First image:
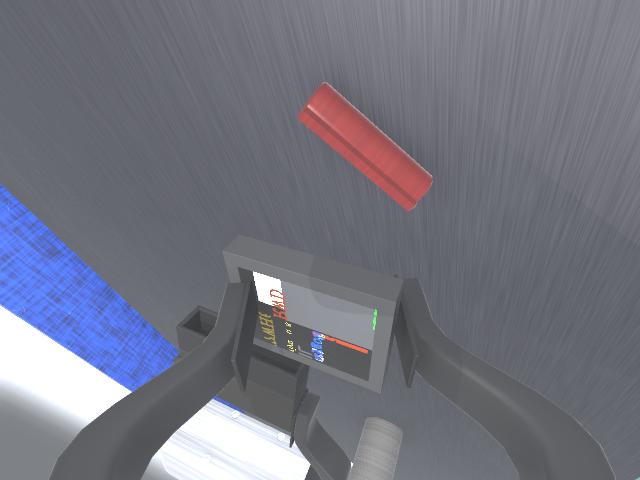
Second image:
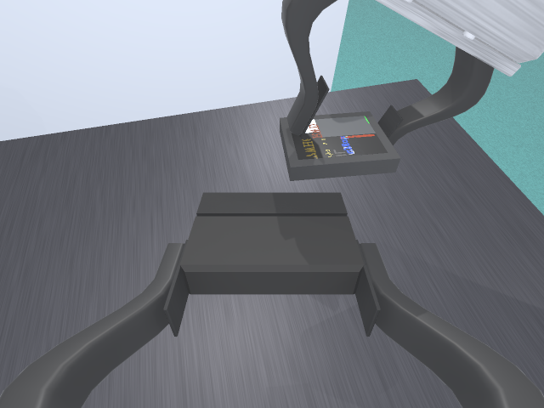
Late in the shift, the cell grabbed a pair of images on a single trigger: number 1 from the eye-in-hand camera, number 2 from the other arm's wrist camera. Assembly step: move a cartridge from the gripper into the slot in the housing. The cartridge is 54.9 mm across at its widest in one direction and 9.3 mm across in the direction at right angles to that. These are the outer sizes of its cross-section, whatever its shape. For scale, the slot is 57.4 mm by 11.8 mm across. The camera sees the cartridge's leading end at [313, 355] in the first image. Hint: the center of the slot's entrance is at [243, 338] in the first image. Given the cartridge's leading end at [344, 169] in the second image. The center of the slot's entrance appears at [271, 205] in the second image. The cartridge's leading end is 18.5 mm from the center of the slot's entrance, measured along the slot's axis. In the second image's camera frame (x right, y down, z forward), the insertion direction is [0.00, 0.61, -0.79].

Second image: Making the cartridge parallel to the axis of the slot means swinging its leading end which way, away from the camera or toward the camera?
toward

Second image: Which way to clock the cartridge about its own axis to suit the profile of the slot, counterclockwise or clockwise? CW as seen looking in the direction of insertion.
counterclockwise

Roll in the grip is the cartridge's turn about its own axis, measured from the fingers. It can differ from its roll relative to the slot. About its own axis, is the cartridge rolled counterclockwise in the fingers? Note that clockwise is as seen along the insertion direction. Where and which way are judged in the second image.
no

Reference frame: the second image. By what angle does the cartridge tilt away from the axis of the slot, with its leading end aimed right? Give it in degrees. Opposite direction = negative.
3

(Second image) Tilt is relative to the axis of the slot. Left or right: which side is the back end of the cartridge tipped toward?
Left
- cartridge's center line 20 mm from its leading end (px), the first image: [311, 322]
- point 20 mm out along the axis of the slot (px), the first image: [243, 306]
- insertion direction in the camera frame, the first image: [-0.11, 0.83, 0.54]
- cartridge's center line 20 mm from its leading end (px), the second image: [334, 146]
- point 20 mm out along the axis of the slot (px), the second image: [271, 182]
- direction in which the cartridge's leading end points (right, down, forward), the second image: [0.09, 0.71, -0.69]
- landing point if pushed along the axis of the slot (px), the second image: [352, 191]
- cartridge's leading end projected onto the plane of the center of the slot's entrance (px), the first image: [309, 384]

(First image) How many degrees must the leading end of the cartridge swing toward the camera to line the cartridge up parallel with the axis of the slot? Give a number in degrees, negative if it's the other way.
5
